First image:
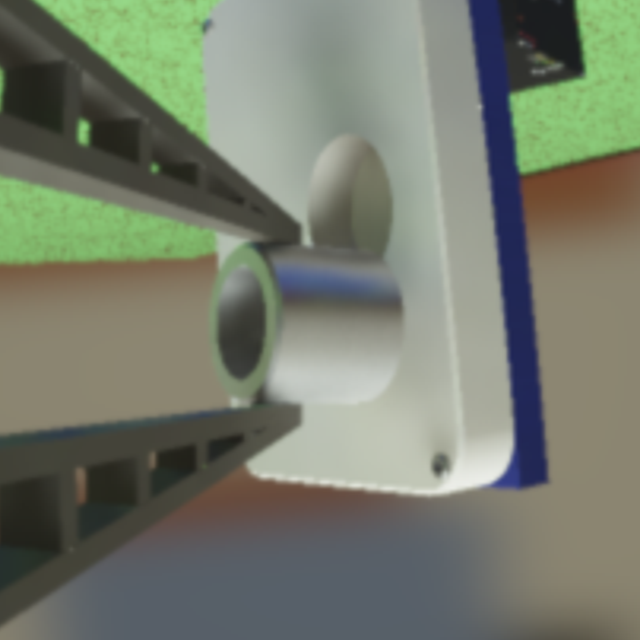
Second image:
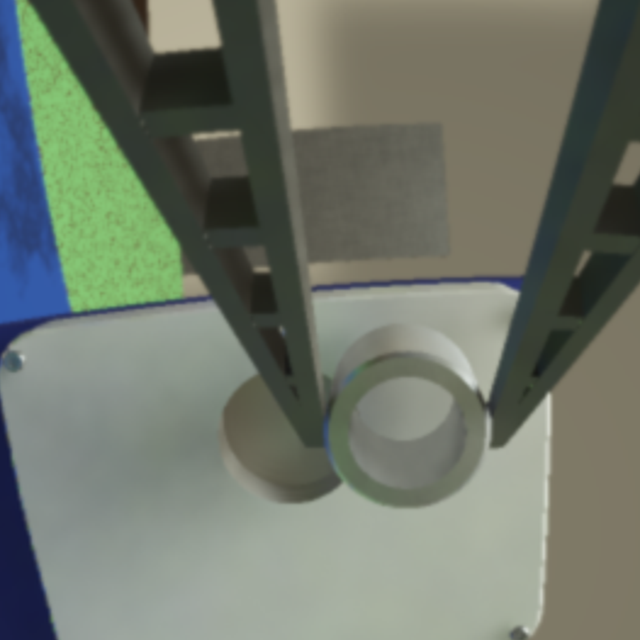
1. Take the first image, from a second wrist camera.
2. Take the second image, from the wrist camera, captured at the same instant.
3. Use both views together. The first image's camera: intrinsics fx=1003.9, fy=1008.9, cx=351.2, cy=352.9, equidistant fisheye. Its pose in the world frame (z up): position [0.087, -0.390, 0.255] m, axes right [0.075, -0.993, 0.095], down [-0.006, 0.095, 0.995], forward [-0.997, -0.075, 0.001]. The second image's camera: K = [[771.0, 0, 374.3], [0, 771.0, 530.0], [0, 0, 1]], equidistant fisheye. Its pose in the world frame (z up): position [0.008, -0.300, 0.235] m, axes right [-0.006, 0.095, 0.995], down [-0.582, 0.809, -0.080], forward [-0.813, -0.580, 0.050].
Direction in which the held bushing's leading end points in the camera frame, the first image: [0.84, 0.01, 0.54]
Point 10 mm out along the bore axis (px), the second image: (289, 452)
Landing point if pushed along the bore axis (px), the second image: (400, 386)

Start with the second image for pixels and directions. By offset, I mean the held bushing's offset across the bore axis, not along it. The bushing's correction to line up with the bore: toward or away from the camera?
Away

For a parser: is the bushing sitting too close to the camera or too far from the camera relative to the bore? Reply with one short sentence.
It is too close to the camera.
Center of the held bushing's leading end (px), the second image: (403, 393)
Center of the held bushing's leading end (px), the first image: (360, 325)

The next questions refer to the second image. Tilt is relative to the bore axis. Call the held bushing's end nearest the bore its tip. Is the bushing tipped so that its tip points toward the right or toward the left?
Its tip points toward the right.

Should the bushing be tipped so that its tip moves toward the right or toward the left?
Its tip should move toward the left.
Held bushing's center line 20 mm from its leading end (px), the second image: (406, 425)
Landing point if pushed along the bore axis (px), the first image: (385, 323)
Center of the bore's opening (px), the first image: (347, 210)
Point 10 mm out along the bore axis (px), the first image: (303, 210)

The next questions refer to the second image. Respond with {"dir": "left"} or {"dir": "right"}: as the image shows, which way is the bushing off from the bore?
{"dir": "right"}

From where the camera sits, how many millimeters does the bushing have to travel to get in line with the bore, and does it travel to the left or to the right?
23.5 mm, to the left
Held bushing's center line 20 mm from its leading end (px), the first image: (263, 323)
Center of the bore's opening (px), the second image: (290, 437)

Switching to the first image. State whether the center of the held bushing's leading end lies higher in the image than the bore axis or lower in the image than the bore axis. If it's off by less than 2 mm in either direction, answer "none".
Lower
